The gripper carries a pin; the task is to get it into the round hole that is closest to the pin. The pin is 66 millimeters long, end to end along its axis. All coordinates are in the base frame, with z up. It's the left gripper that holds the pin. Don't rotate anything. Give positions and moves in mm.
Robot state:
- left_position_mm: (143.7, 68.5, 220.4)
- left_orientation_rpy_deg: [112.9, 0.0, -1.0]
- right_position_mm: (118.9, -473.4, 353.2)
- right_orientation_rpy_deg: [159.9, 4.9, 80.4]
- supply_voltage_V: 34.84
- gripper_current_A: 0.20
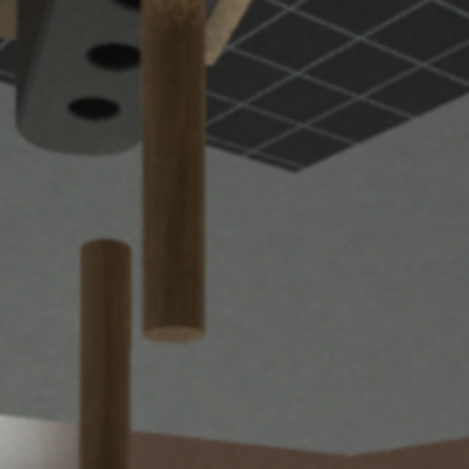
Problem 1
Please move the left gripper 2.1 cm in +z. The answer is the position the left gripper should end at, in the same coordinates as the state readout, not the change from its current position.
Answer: (143.7, 68.5, 241.4)
